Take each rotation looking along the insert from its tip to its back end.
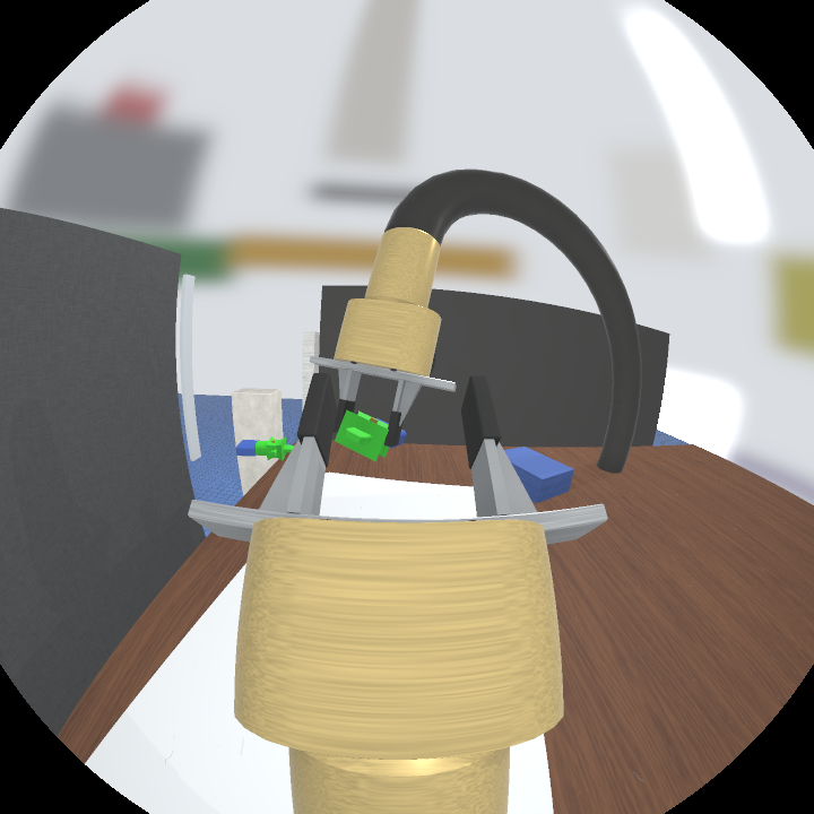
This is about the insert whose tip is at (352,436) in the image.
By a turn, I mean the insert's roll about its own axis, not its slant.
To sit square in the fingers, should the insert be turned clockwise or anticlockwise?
Anticlockwise
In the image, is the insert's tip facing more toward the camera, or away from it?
Toward
